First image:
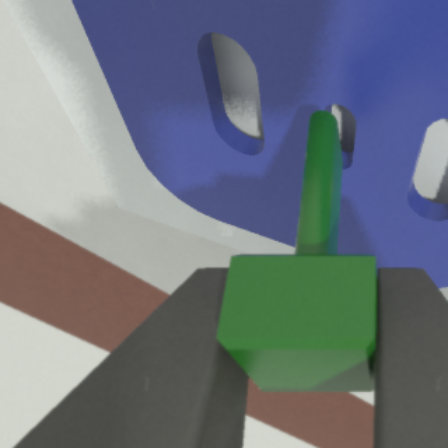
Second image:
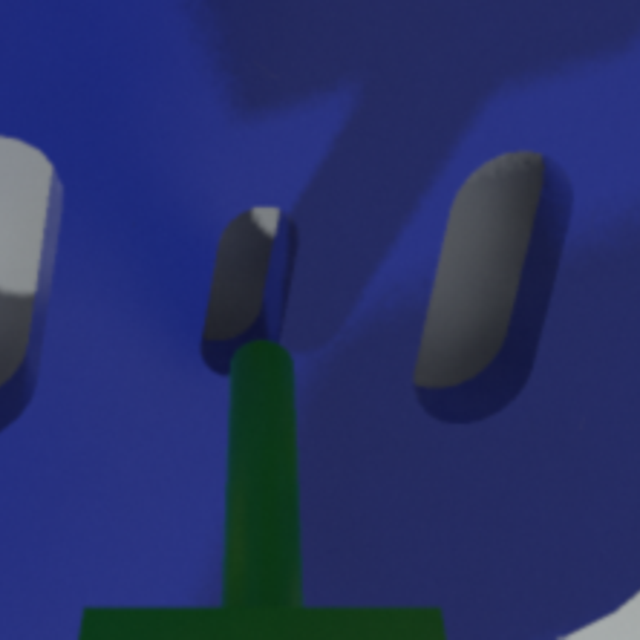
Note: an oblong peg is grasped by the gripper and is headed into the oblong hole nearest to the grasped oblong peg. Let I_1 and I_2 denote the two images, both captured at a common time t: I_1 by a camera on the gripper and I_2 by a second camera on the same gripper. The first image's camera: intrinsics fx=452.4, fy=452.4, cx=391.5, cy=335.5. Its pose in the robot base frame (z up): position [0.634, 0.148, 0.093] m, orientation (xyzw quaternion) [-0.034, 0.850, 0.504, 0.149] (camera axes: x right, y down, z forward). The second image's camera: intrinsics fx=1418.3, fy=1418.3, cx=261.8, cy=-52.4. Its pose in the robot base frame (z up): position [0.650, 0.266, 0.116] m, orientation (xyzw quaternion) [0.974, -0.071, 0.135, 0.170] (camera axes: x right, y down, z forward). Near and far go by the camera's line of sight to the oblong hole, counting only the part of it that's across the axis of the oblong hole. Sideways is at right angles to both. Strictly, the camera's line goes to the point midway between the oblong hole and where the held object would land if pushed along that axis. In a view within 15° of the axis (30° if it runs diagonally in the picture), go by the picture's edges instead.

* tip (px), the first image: (326, 142)
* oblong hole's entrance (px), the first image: (338, 139)
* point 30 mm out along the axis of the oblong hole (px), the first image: (275, 260)
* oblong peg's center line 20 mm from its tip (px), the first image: (319, 236)
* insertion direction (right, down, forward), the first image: [0.29, -0.85, 0.45]
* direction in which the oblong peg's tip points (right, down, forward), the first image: [0.00, -0.91, 0.42]
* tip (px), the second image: (262, 416)
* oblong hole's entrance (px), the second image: (249, 293)
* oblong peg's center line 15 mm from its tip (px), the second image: (262, 557)
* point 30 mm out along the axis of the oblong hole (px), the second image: (394, 570)
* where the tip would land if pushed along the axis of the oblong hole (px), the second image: (234, 357)
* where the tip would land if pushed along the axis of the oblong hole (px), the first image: (341, 114)
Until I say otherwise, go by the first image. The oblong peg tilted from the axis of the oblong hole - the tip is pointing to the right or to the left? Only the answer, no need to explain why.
left
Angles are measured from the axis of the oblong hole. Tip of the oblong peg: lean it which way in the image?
Right
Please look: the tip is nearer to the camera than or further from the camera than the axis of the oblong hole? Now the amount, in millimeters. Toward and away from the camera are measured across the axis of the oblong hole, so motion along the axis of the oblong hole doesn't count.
5.4 mm nearer
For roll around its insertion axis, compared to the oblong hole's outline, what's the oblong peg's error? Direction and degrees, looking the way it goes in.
Counterclockwise 9°
